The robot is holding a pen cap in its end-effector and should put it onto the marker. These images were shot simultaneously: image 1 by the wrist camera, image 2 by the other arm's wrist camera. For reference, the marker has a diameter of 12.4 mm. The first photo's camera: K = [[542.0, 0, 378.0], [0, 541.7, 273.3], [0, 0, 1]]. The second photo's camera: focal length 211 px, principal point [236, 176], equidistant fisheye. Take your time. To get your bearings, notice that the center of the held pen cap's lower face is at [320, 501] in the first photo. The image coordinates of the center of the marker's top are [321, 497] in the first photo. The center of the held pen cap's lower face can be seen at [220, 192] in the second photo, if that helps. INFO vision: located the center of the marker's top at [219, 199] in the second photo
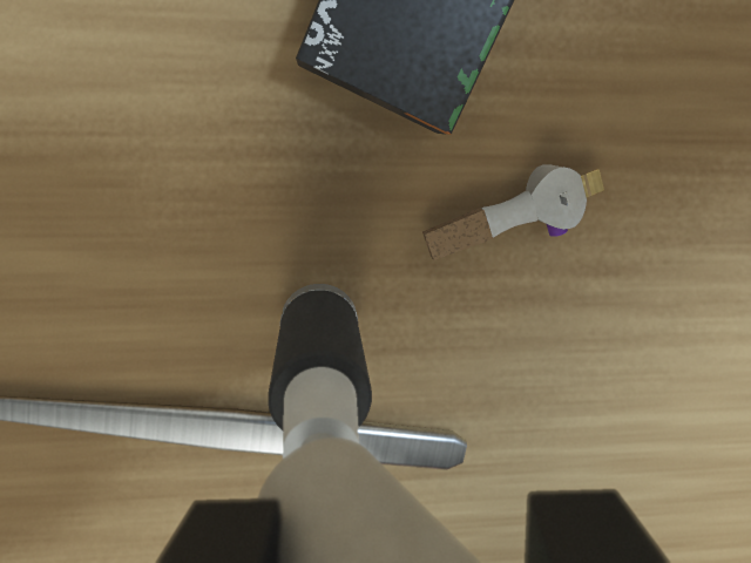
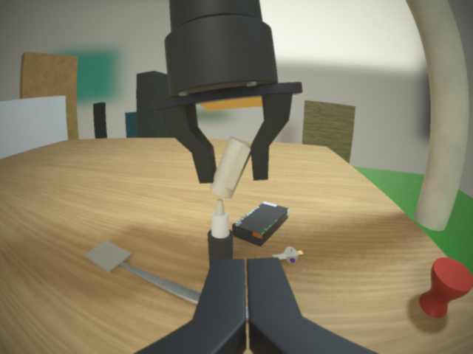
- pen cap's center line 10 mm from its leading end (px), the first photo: [355, 551]
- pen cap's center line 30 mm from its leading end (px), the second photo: [238, 149]
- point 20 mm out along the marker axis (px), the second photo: [219, 169]
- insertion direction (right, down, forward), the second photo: [-0.02, 0.95, 0.31]
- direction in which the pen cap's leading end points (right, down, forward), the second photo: [-0.38, 0.89, 0.26]
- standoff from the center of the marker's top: 4.2 mm
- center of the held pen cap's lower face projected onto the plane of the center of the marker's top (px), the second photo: [220, 198]
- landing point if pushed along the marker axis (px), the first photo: [320, 479]
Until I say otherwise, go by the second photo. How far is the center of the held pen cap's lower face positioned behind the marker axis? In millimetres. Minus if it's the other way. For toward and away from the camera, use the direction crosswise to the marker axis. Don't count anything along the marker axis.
2.7
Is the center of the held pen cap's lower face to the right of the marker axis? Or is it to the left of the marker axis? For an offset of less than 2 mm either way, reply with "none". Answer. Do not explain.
none
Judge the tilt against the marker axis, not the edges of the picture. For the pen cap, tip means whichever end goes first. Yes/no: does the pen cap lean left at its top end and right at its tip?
no
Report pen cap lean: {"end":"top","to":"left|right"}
{"end":"top","to":"right"}
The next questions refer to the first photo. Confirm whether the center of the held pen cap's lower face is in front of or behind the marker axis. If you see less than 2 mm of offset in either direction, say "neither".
in front
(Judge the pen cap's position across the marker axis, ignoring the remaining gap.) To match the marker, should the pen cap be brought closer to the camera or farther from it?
Farther
